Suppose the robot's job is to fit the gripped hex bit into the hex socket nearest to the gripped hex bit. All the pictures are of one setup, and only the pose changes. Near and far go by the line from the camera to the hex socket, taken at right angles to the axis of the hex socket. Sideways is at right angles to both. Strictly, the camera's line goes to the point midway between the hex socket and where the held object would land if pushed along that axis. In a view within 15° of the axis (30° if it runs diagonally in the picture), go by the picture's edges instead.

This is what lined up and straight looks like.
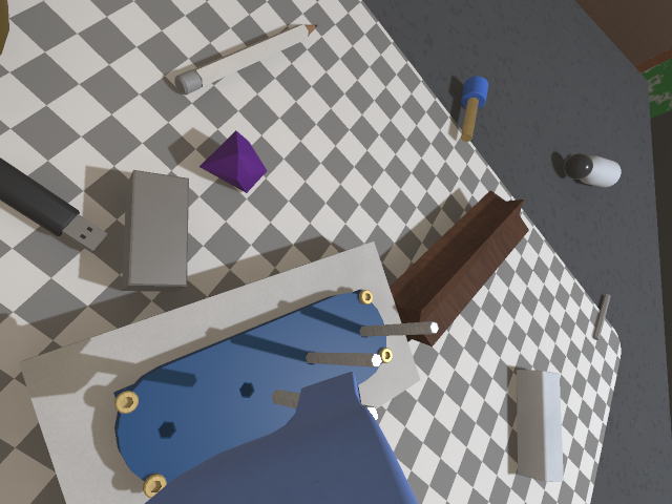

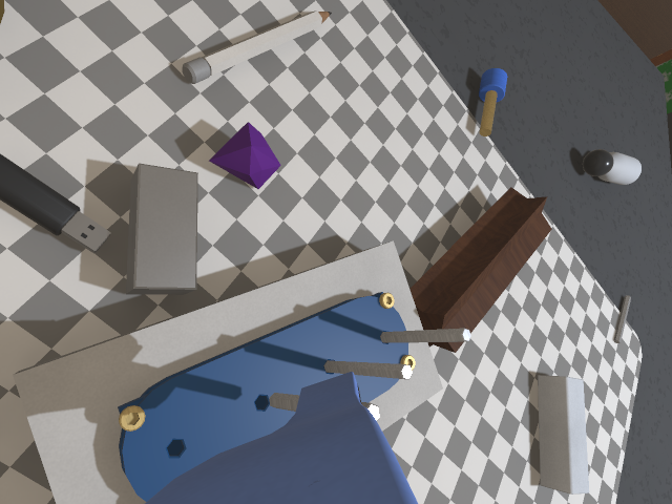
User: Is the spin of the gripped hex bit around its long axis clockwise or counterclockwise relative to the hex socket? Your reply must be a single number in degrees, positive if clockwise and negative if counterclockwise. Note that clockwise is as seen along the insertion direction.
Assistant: 13
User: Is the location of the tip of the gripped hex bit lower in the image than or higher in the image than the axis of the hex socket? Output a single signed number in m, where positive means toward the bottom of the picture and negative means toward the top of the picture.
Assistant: -0.0016
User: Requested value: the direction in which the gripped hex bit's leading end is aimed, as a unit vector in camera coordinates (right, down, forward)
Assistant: [-0.57, 0.21, 0.79]

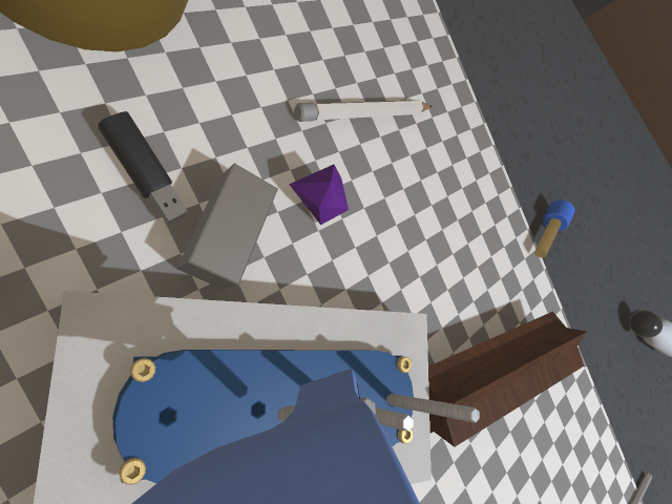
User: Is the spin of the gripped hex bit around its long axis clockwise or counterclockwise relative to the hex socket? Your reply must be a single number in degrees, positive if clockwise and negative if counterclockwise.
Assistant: 1
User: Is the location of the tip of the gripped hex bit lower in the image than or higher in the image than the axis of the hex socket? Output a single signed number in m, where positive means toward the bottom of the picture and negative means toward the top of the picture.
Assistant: -0.0010
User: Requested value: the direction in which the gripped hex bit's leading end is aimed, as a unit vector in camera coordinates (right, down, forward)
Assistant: [-0.50, 0.33, 0.80]

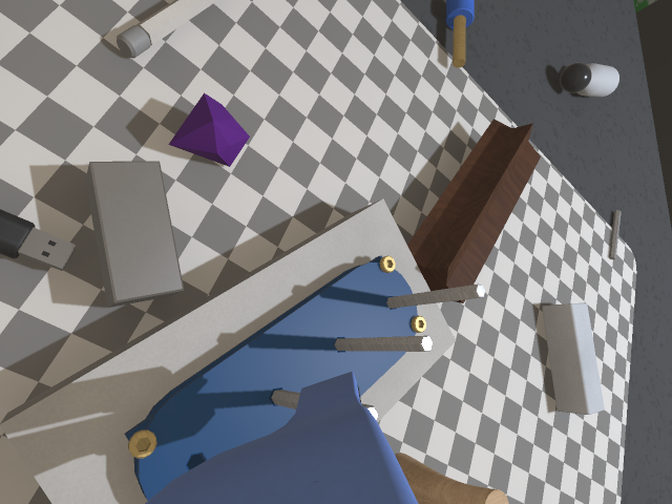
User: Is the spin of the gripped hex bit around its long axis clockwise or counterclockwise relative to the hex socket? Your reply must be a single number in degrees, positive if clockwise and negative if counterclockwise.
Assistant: 0
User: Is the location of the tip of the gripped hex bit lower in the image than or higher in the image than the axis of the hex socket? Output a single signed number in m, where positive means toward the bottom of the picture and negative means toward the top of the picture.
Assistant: 0.0000
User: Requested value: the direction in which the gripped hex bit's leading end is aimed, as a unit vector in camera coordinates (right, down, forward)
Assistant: [-0.54, 0.19, 0.82]

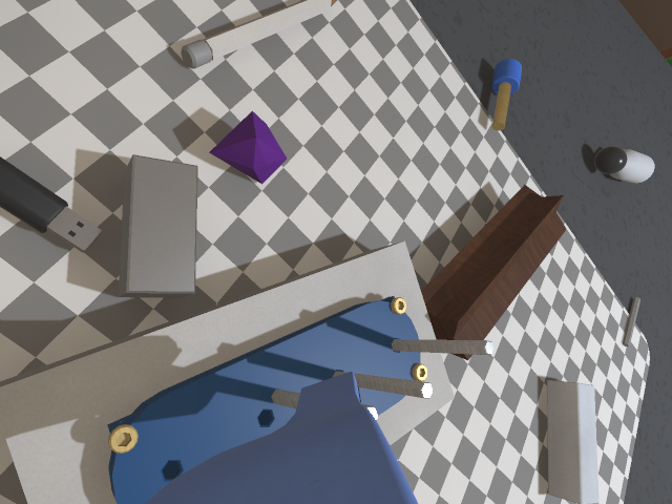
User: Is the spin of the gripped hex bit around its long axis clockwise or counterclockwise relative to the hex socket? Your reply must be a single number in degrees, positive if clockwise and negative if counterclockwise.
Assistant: -3
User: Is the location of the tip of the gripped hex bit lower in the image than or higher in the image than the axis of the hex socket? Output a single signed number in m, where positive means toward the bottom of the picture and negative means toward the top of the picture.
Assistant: -0.0068
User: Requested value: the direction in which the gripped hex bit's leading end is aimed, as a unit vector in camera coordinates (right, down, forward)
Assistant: [-0.55, 0.18, 0.82]

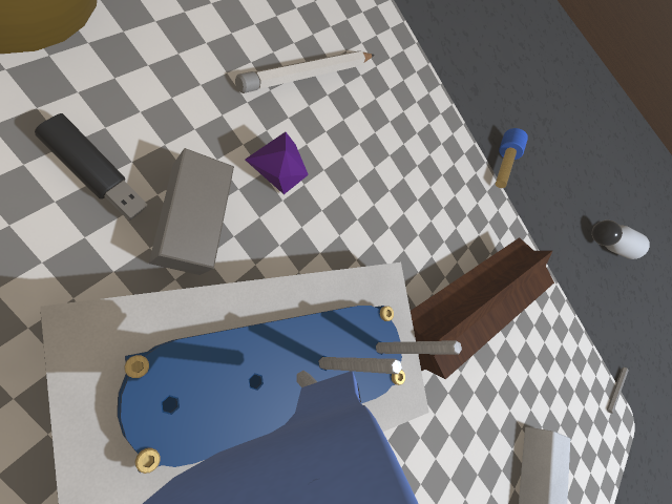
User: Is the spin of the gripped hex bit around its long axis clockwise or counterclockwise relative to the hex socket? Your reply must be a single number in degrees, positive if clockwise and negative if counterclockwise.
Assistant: 11
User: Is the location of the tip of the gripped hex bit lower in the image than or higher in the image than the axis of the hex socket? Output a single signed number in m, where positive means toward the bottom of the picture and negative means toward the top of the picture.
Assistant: -0.0032
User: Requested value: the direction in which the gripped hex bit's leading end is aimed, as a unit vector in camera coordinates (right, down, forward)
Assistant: [-0.29, 0.04, 0.96]

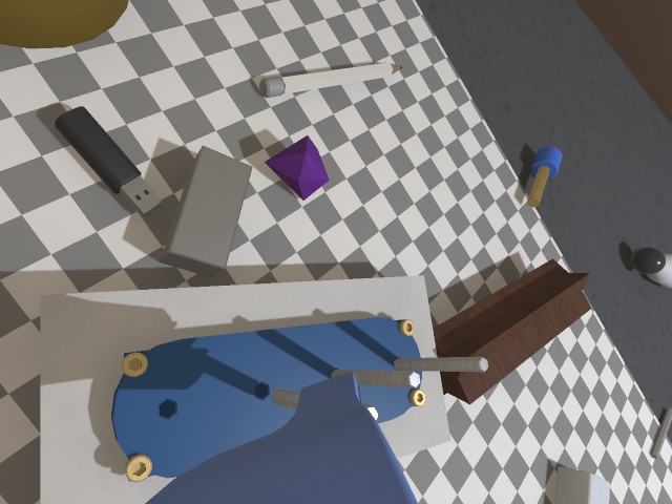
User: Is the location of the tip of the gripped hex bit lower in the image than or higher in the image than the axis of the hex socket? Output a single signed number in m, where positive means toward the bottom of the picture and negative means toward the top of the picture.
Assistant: 0.0010
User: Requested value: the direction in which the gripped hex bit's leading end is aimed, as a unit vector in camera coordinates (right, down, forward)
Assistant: [-0.55, 0.18, 0.82]

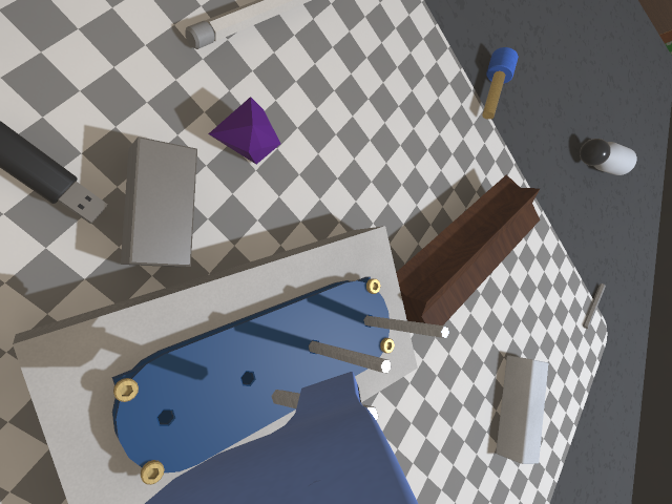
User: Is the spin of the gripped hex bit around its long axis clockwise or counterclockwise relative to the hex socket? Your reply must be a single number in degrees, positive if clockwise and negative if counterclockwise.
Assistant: 0
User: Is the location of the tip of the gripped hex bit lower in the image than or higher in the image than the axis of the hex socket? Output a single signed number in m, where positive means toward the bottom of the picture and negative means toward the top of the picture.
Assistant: 0.0008
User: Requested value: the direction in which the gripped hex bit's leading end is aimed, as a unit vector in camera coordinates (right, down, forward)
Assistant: [-0.55, 0.18, 0.82]
